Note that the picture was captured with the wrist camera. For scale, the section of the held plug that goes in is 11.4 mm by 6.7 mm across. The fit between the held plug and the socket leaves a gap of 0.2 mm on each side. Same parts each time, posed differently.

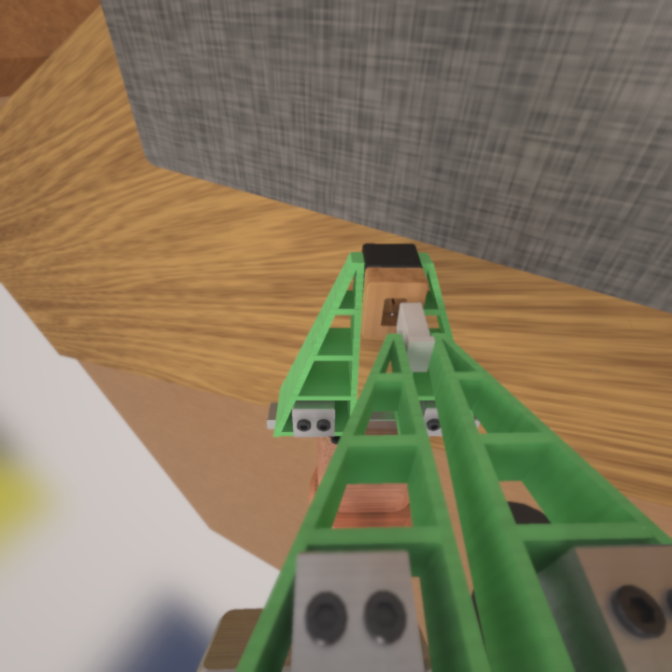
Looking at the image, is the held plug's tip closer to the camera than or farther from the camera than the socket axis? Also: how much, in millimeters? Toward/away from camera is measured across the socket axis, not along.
farther, 2 mm
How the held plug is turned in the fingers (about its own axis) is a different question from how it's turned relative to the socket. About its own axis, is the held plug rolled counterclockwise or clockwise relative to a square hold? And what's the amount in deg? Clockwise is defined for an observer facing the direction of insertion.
0°
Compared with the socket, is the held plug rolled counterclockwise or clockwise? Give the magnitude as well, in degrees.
counterclockwise, 1°
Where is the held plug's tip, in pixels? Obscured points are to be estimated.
(408, 315)
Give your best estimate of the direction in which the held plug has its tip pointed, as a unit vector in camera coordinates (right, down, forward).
[-0.02, -0.70, 0.71]
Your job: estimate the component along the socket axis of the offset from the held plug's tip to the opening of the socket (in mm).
1 mm

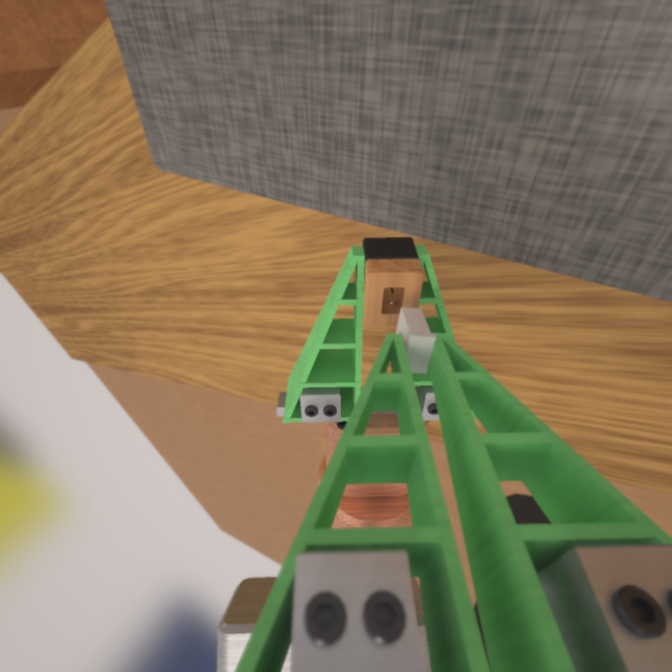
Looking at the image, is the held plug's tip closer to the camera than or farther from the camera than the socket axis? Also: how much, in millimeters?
farther, 1 mm
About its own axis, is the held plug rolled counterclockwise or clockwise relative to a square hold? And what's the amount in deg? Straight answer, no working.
clockwise, 5°
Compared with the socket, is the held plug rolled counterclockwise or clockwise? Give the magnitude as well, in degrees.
clockwise, 5°
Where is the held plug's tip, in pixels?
(408, 322)
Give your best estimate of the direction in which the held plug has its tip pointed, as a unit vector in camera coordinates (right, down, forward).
[0.00, -0.55, 0.84]
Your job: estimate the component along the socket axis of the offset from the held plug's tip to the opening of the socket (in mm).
11 mm

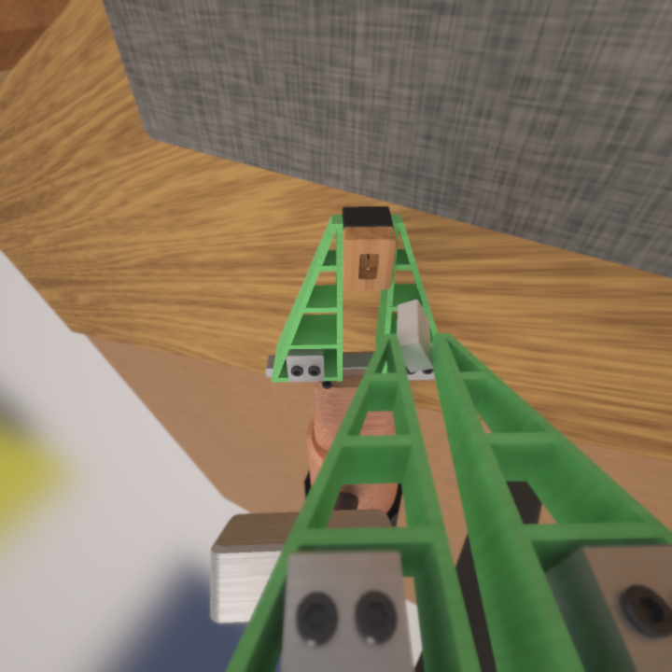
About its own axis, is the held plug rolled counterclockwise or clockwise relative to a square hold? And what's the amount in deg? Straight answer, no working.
counterclockwise, 30°
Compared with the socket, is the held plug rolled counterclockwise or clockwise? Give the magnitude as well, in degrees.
counterclockwise, 29°
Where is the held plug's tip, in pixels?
(413, 313)
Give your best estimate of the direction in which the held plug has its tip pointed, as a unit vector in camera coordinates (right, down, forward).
[0.13, -0.76, 0.64]
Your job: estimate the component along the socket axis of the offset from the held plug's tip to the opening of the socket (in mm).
27 mm

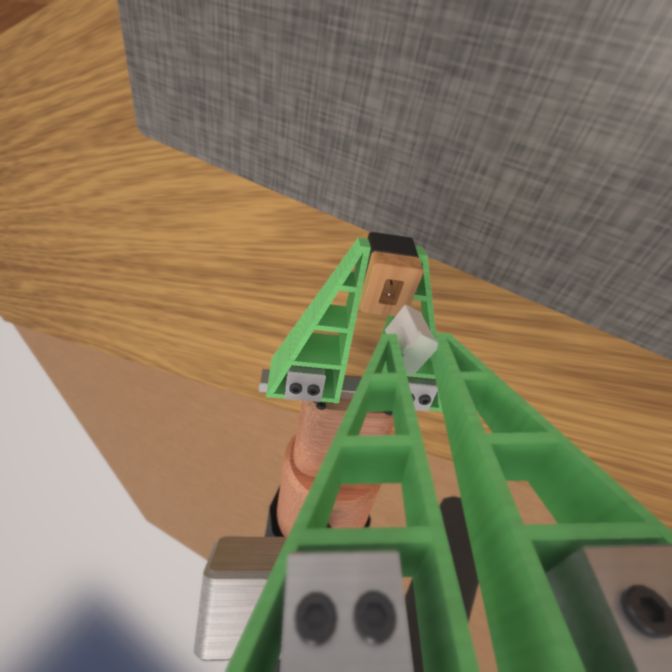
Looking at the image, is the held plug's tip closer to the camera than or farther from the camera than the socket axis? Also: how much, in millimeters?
closer, 5 mm
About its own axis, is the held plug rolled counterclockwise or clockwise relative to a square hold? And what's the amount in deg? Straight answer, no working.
clockwise, 31°
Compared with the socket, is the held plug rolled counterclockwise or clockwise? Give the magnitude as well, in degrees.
clockwise, 22°
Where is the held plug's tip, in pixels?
(402, 321)
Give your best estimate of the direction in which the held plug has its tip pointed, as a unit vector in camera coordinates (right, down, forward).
[-0.09, -0.58, 0.81]
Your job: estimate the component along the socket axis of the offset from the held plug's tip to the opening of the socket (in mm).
22 mm

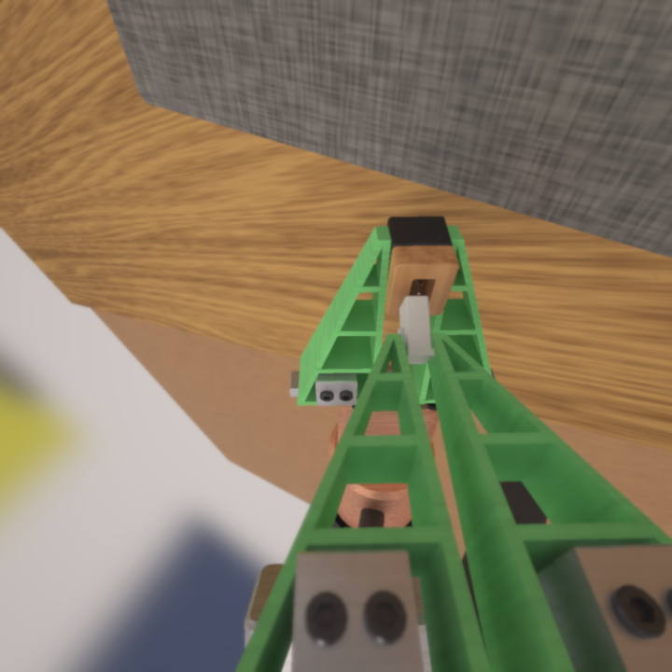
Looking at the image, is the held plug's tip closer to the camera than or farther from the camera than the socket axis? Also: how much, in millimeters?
closer, 1 mm
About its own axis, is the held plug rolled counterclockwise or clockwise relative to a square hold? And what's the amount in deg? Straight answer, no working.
0°
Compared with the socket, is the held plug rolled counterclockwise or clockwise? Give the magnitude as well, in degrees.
0°
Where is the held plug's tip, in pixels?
(413, 302)
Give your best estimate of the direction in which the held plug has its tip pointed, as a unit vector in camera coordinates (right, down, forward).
[0.00, -0.97, 0.25]
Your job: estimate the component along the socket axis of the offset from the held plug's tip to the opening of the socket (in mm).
4 mm

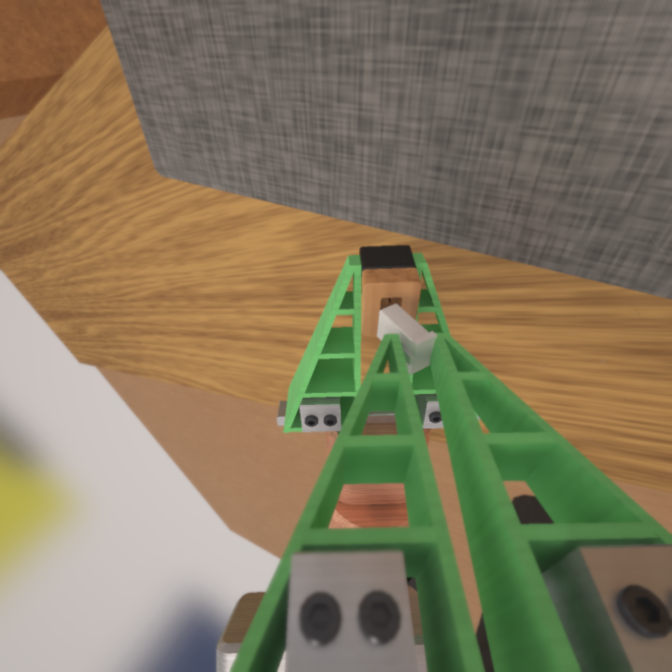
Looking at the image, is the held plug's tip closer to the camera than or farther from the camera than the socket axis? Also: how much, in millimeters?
closer, 4 mm
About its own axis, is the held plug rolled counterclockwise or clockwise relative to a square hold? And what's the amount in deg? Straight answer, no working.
0°
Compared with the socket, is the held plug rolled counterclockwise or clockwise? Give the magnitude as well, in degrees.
clockwise, 1°
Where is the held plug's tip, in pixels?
(386, 319)
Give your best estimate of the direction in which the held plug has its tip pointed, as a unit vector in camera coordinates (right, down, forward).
[-0.51, -0.60, 0.61]
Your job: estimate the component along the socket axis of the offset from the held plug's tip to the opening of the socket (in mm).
8 mm

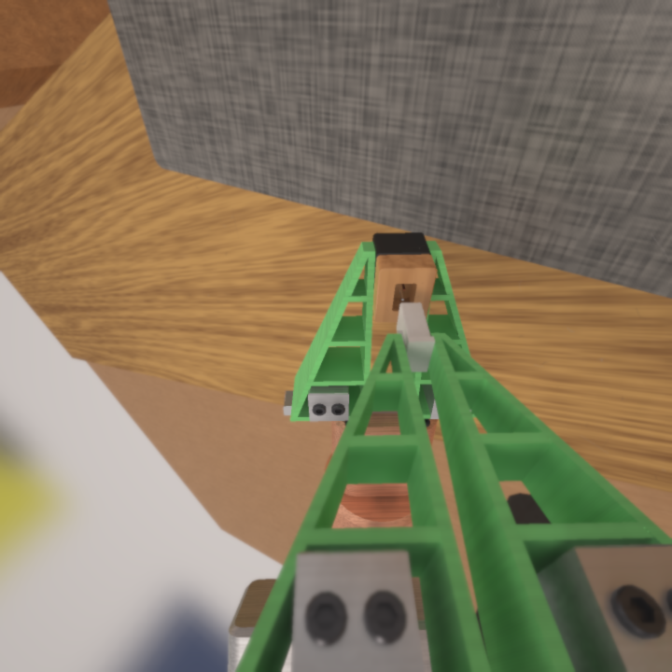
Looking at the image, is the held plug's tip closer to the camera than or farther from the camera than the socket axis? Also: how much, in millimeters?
0 mm
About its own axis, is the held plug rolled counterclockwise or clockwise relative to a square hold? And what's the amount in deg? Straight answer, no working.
0°
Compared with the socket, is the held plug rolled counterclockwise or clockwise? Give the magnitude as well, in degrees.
0°
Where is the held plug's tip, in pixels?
(408, 315)
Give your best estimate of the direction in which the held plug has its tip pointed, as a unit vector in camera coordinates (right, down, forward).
[-0.02, -0.70, 0.71]
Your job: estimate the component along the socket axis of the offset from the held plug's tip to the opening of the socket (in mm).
9 mm

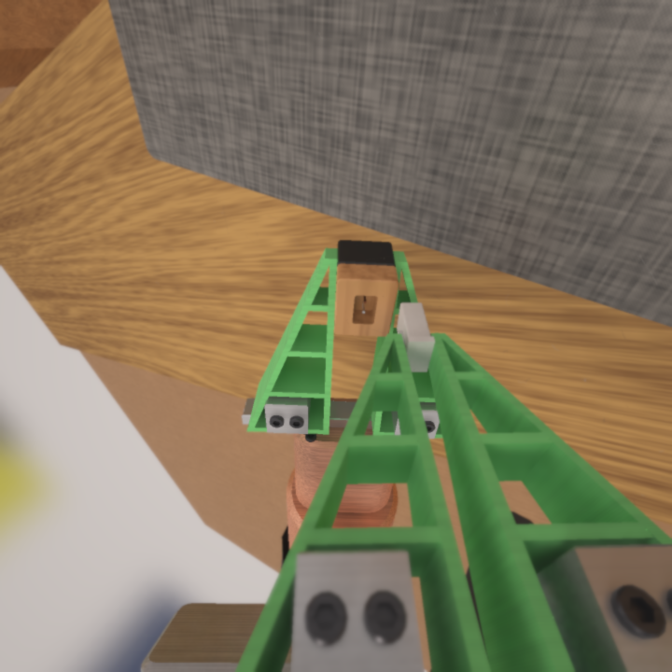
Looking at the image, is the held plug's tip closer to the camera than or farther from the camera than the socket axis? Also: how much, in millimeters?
farther, 5 mm
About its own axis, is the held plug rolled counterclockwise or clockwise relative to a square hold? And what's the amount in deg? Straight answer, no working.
0°
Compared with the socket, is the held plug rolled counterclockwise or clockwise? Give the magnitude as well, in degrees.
counterclockwise, 3°
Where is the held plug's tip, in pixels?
(408, 315)
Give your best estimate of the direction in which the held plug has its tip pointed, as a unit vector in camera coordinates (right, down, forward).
[-0.01, -0.70, 0.71]
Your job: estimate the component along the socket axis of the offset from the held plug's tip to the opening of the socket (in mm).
0 mm
